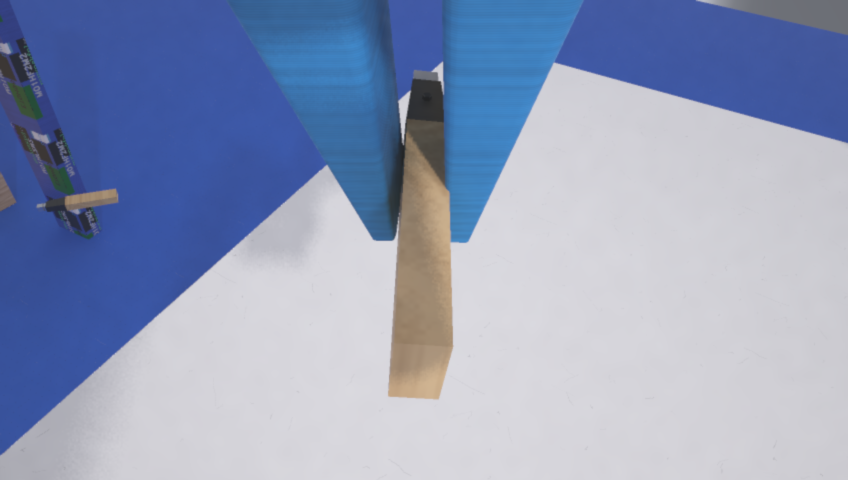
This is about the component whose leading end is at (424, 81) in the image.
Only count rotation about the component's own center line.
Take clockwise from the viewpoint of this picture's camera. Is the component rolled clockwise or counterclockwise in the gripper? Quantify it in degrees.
clockwise, 8.1°

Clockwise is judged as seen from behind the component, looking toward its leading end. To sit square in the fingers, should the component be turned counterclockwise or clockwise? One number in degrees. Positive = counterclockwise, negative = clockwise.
8.1

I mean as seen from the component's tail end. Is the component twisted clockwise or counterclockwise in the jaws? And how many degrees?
clockwise, 8.1°
